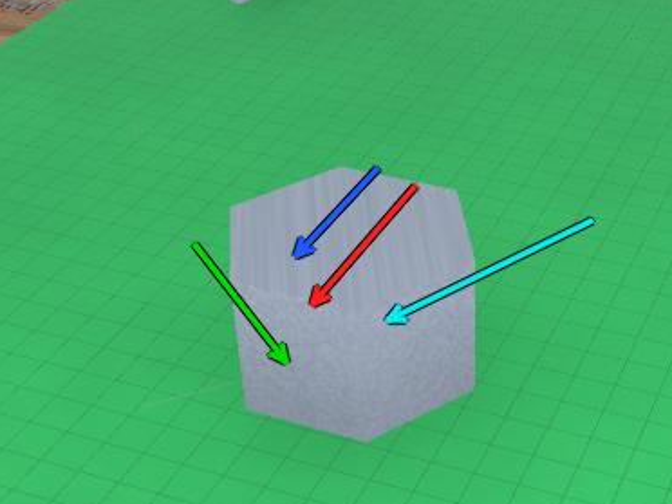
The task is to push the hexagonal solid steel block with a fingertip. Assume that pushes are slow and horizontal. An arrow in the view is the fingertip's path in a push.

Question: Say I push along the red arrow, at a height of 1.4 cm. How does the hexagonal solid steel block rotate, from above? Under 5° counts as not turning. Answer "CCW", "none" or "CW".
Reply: CCW
